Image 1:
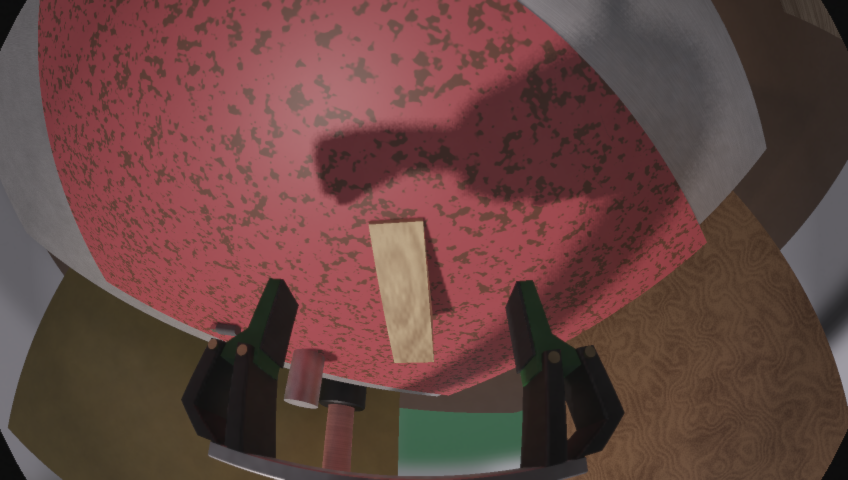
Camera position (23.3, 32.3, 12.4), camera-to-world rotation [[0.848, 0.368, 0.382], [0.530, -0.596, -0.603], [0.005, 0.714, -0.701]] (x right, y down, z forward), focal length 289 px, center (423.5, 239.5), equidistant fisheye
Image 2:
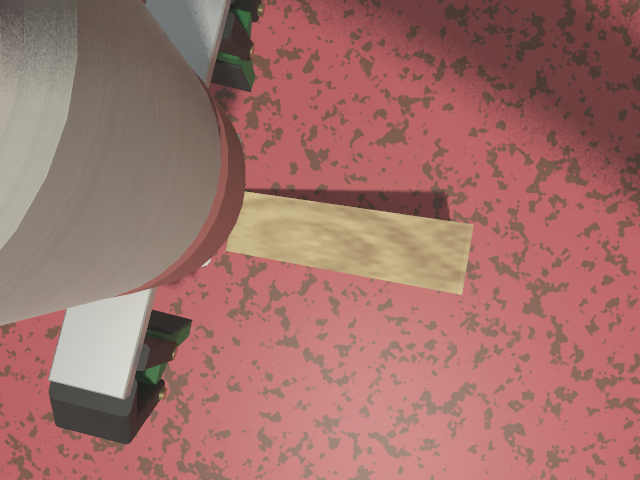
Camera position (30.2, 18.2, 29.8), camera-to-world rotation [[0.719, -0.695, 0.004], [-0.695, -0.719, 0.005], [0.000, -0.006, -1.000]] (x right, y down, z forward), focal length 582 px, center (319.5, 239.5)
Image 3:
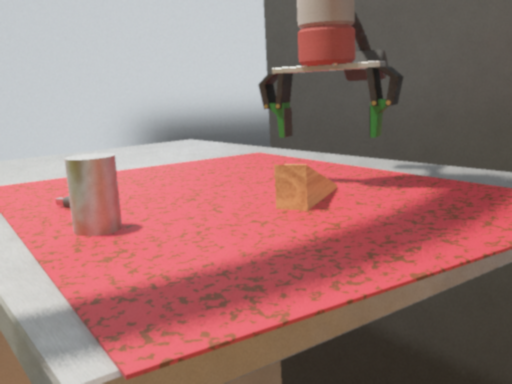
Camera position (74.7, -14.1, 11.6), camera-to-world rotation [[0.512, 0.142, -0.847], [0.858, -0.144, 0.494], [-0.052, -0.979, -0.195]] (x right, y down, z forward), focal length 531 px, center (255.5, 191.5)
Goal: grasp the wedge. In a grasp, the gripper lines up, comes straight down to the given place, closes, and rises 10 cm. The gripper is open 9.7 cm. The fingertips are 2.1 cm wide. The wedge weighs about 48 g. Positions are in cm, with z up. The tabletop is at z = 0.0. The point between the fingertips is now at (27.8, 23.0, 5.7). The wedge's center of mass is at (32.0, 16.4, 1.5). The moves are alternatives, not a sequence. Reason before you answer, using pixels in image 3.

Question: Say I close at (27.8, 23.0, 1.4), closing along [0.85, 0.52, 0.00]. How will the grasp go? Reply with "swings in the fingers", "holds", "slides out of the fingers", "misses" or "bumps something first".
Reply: Open fingertips: (290, 173) and (372, 175)
Their height above the table: 1.4 cm
Way in: clear.
Between the pads: nothing. They close 0.9 cm short of it.
Answer: misses

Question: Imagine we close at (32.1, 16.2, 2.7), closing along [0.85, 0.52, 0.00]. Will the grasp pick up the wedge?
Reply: Open fingertips: (259, 173) and (349, 176)
Their height above the table: 2.7 cm
Way in: clear.
The fingers overlap it by 0.8 cm from their tips.
Width at the pads: 3.2 cm
Once gripped, the pads press on it about 5° from head-on.
Weight: about 48 g
Center of mass: (304, 186), 0.4 cm horizontally from the middle of where it's gripped
The pads can hold that.
Answer: Yes

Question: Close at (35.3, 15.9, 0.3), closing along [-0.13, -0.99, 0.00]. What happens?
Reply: Open fingertips: (274, 211) and (363, 197)
Their height above the table: 0.3 cm
Way in: clear.
The fingers overlap it by 4.0 cm from their tips.
They meet a corner or a slope.
That's too steep for friction to hold.
Answer: It slips out as the fingers close.

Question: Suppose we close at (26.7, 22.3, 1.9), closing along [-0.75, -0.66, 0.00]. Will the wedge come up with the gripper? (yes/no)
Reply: Open fingertips: (278, 169) and (361, 169)
Their height above the table: 1.9 cm
Way in: clear.
Between the pads: nothing. They close 1.5 cm short of it.
Answer: no

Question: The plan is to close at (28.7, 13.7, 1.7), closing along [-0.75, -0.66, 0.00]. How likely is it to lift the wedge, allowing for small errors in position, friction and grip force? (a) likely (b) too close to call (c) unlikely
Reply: Open fingertips: (220, 183) and (310, 184)
Their height above the table: 1.7 cm
Way in: a finger hits the wedge at (307, 171).
Answer: c
